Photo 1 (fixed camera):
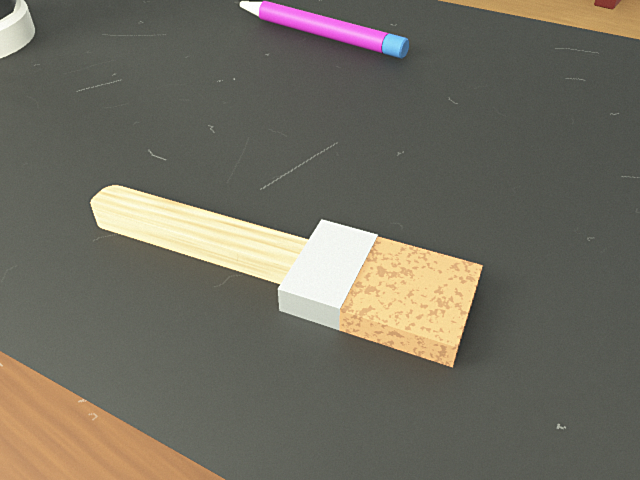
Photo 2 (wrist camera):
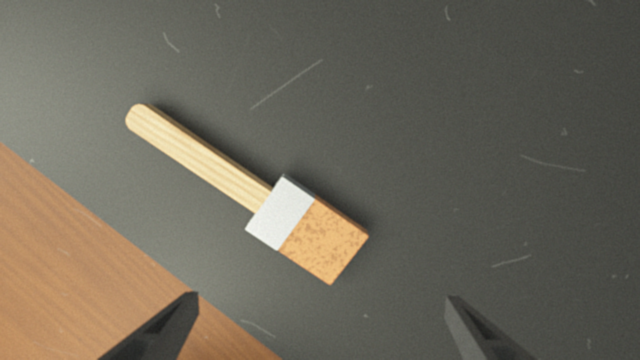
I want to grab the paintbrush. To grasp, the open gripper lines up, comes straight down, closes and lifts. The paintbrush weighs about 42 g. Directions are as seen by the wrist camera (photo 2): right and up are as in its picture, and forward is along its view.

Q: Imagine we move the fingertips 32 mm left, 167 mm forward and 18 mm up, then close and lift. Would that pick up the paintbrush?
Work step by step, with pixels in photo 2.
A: Open fingertips: [223, 201] and [321, 203]
Their height above the table: 17 mm
Way in: clear.
Between the pads: nothing. They close 4 mm short of it.
Answer: No

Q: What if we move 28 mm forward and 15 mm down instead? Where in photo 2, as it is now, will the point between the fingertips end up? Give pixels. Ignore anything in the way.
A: [321, 325]

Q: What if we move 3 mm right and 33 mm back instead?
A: [339, 357]
